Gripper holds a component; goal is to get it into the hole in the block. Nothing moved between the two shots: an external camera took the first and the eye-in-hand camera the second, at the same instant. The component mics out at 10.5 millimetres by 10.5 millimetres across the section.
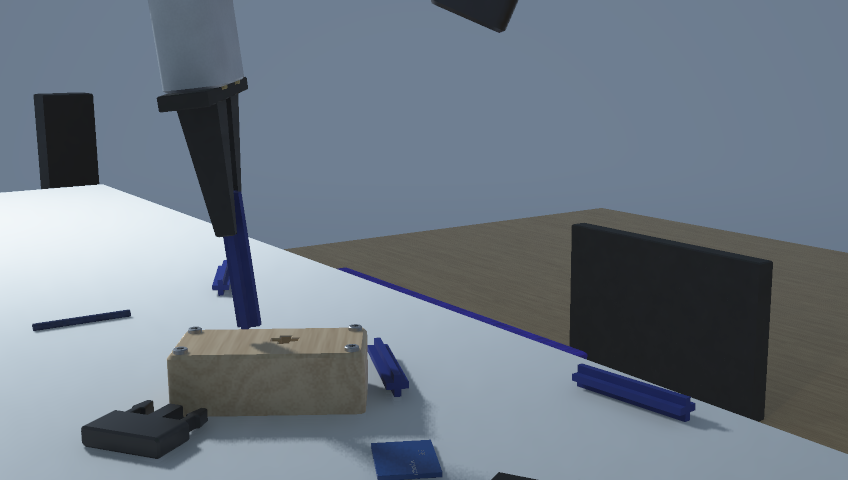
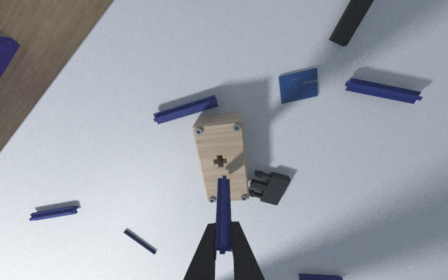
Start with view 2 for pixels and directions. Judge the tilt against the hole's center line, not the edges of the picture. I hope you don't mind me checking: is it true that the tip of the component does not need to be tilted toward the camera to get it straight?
Yes
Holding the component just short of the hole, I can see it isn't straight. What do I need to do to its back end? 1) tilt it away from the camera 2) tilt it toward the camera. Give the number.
2
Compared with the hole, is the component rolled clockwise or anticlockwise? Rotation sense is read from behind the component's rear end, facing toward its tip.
clockwise
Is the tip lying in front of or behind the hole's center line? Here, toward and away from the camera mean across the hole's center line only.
behind
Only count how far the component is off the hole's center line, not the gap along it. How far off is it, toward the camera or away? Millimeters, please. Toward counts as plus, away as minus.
-14.9 mm
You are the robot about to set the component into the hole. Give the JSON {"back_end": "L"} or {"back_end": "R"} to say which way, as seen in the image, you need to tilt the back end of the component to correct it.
{"back_end": "L"}
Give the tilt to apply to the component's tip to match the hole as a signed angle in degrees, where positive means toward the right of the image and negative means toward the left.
+2°
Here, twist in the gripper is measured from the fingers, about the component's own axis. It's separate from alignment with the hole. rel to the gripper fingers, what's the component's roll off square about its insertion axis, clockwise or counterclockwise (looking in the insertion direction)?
clockwise
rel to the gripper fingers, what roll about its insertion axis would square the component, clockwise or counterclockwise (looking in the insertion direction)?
counterclockwise
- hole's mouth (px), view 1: (284,339)
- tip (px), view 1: (249,325)
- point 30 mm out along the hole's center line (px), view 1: (282,274)
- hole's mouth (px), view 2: (220,161)
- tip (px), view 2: (223,179)
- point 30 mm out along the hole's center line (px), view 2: (218,181)
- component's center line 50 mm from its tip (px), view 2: (223,232)
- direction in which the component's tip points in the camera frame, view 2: [0.00, -0.49, 0.87]
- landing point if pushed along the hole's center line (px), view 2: (223,175)
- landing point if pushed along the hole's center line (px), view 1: (250,340)
